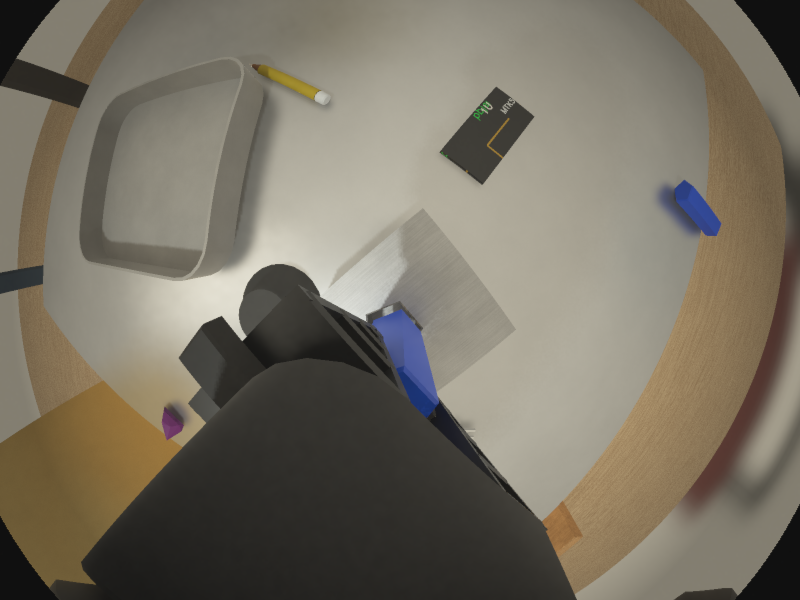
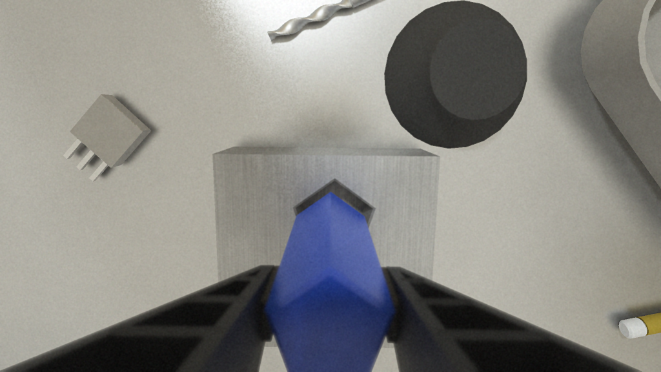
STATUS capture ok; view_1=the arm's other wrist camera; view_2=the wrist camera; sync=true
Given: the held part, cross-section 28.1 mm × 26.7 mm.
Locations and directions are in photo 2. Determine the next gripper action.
Shift the held part 2 mm right. Then push it straight in.
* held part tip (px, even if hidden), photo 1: [395, 332]
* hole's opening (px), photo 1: [392, 330]
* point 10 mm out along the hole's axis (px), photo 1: [391, 335]
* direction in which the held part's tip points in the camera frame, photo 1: [0.01, -0.18, 0.98]
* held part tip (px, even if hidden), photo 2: [330, 225]
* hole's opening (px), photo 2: [334, 220]
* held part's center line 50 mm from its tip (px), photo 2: [330, 274]
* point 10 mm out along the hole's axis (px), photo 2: [334, 227]
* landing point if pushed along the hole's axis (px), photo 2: [330, 223]
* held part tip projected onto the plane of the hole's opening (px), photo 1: [395, 331]
